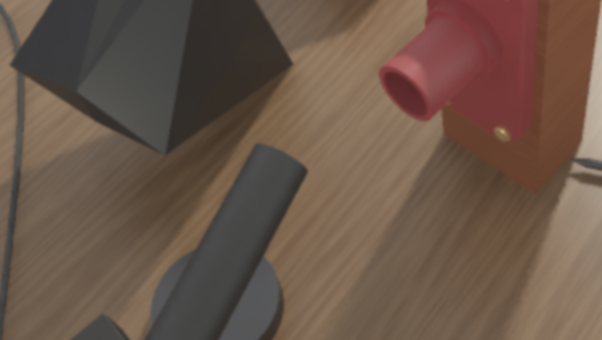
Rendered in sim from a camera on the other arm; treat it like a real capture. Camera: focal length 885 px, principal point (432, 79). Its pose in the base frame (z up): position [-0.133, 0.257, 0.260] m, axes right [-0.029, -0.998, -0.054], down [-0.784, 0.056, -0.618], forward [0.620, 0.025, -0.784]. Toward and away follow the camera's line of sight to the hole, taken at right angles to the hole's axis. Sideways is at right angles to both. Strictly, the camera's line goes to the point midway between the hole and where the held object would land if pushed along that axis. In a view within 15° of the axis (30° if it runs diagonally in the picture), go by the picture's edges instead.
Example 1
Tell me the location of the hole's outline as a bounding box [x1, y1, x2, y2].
[383, 71, 427, 116]
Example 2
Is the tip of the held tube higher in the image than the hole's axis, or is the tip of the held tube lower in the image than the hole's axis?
Higher
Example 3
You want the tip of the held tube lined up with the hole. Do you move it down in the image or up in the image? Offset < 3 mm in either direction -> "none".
Down
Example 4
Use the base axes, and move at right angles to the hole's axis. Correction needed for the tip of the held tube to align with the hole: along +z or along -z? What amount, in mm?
2.3 mm -z
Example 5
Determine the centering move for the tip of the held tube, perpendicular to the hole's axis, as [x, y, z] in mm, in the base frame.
[-6.0, -6.7, -2.3]
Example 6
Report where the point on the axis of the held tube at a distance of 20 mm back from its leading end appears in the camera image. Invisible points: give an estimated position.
(238, 237)
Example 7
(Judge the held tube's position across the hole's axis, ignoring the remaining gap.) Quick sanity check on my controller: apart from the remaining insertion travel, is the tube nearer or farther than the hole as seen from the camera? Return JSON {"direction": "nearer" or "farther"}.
{"direction": "farther"}
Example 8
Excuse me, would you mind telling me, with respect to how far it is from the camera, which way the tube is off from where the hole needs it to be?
Too far from the camera
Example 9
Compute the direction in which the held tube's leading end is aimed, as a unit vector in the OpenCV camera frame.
[0.41, -0.83, 0.38]
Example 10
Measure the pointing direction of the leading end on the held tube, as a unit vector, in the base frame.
[0.87, -0.45, 0.19]
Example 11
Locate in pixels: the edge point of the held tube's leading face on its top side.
(254, 144)
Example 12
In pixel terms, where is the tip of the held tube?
(281, 158)
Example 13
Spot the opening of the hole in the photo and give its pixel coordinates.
(405, 94)
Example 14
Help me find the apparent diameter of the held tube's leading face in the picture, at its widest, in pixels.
60
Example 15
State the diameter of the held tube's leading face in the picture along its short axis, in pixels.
14
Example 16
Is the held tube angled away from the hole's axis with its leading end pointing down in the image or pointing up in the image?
Up
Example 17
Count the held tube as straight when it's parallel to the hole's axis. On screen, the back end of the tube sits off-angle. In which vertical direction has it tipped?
Down
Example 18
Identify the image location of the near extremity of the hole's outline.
(414, 86)
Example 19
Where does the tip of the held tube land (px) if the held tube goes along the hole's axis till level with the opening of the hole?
(377, 70)
